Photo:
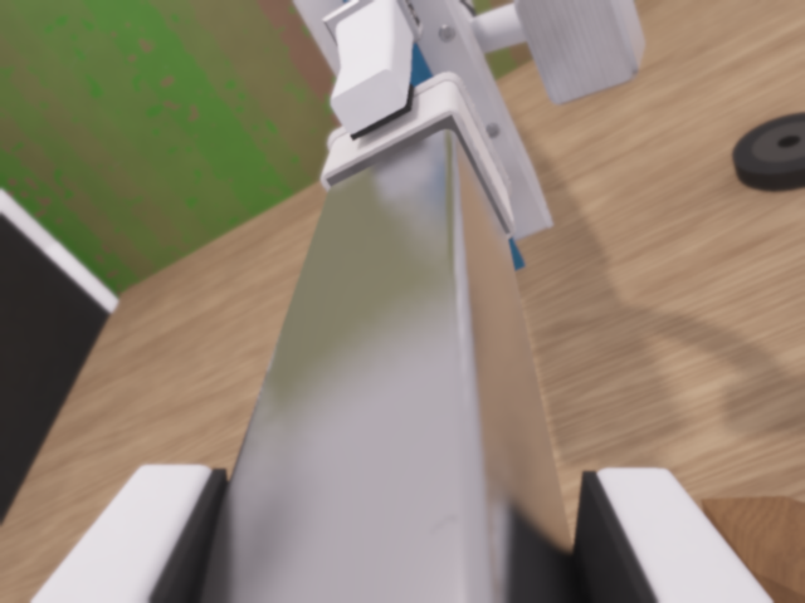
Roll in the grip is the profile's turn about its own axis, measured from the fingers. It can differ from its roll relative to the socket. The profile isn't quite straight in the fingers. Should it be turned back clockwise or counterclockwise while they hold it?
It should be turned back clockwise, 28.6 degrees.

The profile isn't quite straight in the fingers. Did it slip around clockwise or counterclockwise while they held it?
It slipped around counterclockwise, 28.6 degrees.
